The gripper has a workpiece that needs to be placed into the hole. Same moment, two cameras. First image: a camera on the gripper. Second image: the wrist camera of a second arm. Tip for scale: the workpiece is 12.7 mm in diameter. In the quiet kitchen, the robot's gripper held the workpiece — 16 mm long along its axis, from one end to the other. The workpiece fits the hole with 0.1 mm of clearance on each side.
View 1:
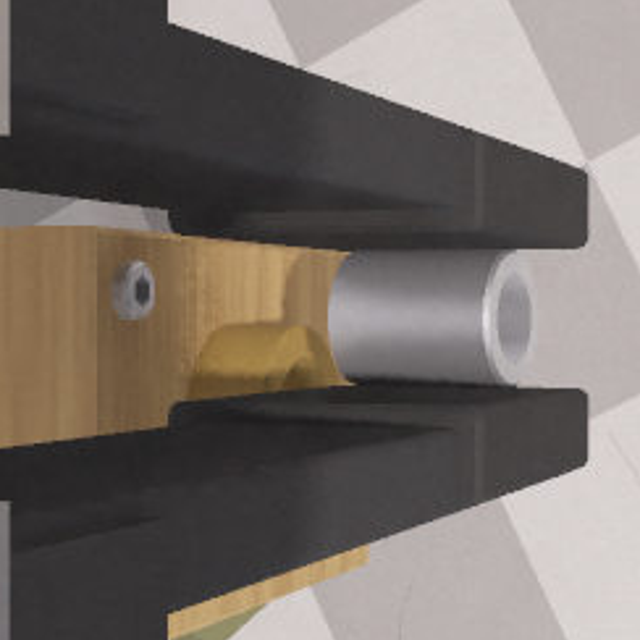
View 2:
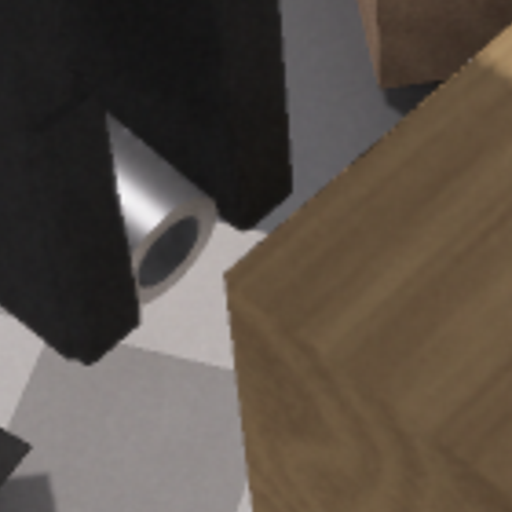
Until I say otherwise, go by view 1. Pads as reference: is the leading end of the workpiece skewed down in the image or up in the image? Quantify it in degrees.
0°
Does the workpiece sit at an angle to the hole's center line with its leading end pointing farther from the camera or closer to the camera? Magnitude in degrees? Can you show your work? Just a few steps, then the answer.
Leading end at [360, 317]
10 mm back along its center line: [458, 318]
If it were straight, that would be at [462, 317]
The difference has a component of 3.4 px closer to the camera
At about 3.48 px/mm, that's 3.4 / 3.48 = 1.0 mm
Its back end leans asin(1.0 / 10) = 6° that way, so its leading end points farther from the camera
Answer: farther, 6°
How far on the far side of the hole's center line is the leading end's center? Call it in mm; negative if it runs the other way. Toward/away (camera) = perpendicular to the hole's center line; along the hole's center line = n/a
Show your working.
View 1: leading end at [360, 317], hole at [305, 422]
View 2: leading end at [168, 252], hole at [312, 271]
Let g be the gap along the axis, d the offset away from view 1's camera, and s the offset downward in view 1
s ≈ -10.1 mm
In view 1 it looks 4.9 mm out along the axis: 0.92 g + 0.4 d + 0.01 s = 4.9
In view 2 it looks 11.7 mm out along the axis: 0.91 g - 0.39 d - 0.18 s = 11.7
Solving: g = 8.2 mm, d = -6.3 mm
Answer: -6.3
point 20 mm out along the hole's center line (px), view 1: [499, 425]
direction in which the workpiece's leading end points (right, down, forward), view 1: [-0.93, 0.00, 0.36]
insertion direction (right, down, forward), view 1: [-0.96, 0.00, 0.27]
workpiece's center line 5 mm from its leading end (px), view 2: [130, 220]
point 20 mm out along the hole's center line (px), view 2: [164, 160]
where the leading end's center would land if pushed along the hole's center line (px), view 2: [232, 301]
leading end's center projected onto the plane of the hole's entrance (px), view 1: [279, 317]
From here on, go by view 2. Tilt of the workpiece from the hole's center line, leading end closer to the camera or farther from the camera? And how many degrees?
farther, 5°
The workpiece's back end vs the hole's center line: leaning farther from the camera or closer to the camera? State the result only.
closer
